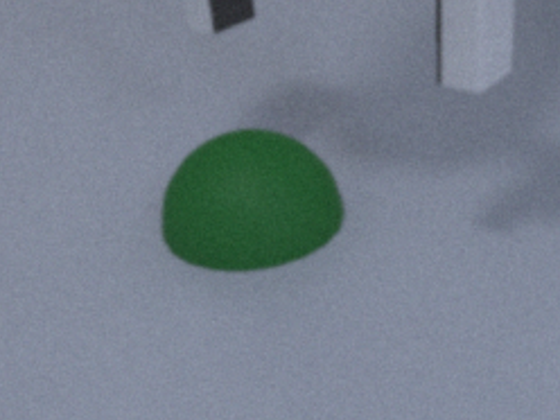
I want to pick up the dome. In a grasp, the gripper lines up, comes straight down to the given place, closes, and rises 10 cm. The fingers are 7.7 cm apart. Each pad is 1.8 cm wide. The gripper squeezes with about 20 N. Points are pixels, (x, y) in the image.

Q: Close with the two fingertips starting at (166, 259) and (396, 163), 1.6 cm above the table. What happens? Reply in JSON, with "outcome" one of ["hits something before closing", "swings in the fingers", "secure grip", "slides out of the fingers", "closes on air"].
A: {"outcome": "slides out of the fingers"}
